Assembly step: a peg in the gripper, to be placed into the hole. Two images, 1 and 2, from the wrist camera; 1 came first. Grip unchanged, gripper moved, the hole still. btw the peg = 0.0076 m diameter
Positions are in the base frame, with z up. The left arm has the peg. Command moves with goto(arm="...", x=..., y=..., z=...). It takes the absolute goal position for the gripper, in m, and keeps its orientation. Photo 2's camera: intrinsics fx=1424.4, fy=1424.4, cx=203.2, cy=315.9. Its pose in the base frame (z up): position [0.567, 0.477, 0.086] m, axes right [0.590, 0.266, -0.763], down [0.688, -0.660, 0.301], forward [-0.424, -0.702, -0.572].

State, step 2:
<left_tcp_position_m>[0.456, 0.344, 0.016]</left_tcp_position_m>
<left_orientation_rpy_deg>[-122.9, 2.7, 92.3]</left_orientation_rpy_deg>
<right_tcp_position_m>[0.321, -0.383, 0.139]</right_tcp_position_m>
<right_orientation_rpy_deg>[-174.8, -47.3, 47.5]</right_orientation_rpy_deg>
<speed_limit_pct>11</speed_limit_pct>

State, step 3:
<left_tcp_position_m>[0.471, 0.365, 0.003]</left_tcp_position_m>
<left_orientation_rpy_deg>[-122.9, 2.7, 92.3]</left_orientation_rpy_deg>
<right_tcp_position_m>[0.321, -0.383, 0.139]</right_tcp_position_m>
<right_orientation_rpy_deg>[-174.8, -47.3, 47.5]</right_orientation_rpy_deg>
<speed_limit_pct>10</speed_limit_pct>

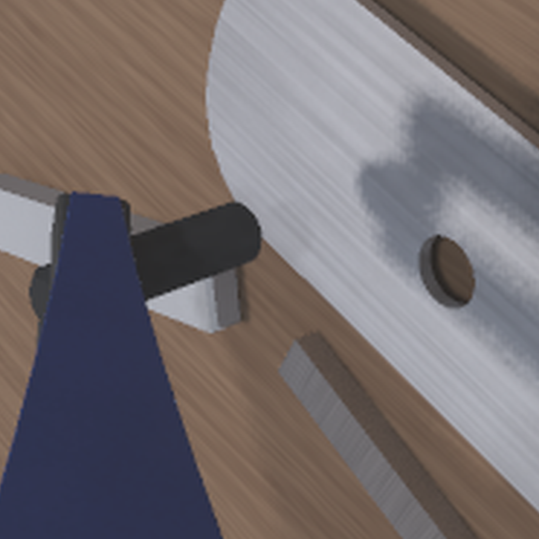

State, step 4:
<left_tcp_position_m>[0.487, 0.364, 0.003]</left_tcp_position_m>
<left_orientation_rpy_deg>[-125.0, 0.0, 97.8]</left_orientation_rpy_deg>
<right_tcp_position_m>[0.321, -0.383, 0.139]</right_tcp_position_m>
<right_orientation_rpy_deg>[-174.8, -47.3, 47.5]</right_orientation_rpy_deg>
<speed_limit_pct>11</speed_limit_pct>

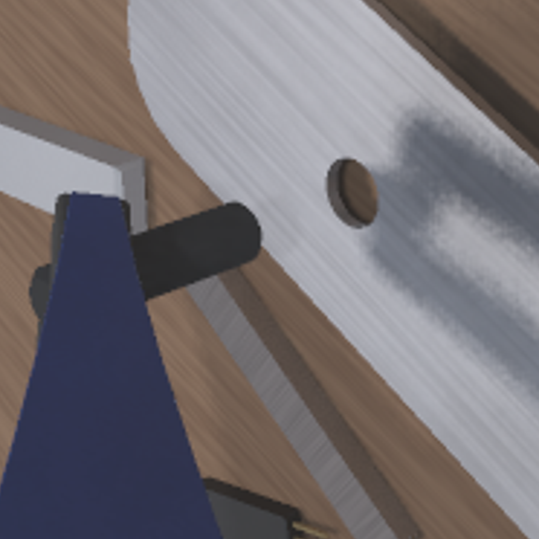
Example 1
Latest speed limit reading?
11%
